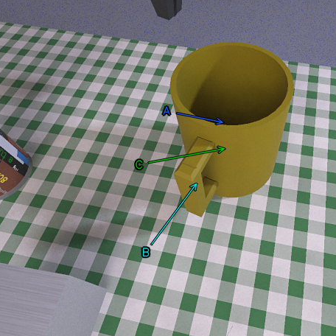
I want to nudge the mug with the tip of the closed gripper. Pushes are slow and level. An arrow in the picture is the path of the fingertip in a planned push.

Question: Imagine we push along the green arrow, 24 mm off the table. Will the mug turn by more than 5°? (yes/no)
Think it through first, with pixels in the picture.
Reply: The push goes from (148, 162) to (224, 148).
In the picture, it goes mostly right.
The center of mass is at (228, 137). Projected to the push's height, it's at (228, 148).
The push's line passes through the center of mass.
Pushing right, through the center of mass, slides it with almost no turn.
Answer: no
